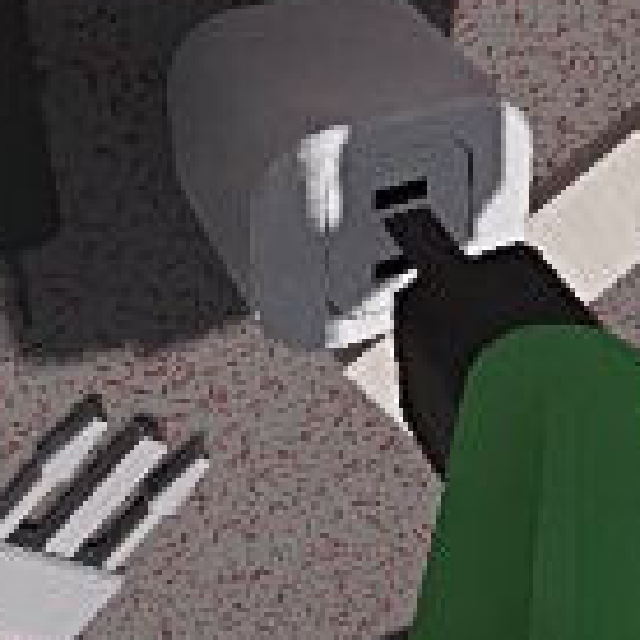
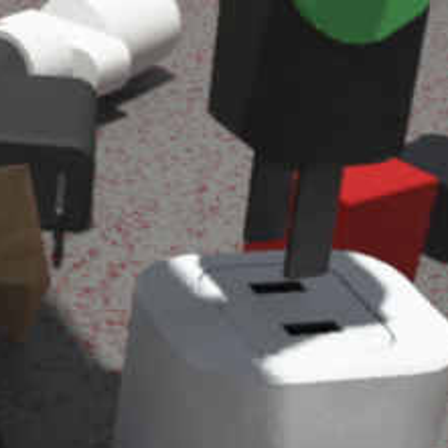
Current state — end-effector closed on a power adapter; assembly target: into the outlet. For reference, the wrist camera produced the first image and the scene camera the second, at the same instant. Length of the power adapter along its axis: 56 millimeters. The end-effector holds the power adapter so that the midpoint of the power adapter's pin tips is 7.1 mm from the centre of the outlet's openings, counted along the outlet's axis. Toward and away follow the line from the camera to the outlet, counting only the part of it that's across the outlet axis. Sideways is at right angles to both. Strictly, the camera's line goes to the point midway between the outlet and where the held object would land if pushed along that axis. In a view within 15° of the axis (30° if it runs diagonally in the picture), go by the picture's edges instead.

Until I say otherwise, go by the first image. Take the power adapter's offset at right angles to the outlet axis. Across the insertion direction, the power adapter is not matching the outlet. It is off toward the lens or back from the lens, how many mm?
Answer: Toward the lens, 2.8 mm.
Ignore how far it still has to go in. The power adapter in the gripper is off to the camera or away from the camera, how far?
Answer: To the camera, 2.8 mm.
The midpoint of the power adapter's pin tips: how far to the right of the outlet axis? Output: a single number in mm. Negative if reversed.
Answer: -0.9
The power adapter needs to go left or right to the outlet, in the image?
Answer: Right
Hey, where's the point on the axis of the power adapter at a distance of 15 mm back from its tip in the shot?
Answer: (454, 315)
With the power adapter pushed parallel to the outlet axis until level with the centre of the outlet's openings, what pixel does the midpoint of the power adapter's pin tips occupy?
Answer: (386, 222)
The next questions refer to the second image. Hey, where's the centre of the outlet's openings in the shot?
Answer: (294, 307)
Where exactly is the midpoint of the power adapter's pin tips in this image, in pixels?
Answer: (283, 258)
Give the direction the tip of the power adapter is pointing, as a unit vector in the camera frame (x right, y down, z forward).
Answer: [0.00, 0.84, 0.54]
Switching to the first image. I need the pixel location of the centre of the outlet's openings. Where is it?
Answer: (399, 230)
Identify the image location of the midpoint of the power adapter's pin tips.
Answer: (407, 251)
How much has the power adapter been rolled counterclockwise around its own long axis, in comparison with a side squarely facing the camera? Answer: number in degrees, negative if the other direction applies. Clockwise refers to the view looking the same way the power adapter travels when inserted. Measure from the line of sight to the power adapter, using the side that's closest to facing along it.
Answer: -24
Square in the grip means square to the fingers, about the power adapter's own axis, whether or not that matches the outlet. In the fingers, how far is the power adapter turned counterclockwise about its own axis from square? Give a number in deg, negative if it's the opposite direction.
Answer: 1
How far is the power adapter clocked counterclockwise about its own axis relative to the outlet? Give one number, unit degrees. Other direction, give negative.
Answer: 4
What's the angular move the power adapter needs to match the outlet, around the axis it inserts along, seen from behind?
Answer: 4 degrees clockwise
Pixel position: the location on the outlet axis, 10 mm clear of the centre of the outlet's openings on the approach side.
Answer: (430, 270)
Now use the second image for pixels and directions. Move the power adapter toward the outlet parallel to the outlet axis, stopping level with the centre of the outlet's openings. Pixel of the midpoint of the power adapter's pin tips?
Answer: (275, 301)
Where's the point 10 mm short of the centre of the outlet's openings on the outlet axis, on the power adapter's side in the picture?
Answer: (306, 245)
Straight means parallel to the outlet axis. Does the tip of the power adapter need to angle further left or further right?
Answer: Further left
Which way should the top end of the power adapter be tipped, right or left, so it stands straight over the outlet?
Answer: It should be tipped right.
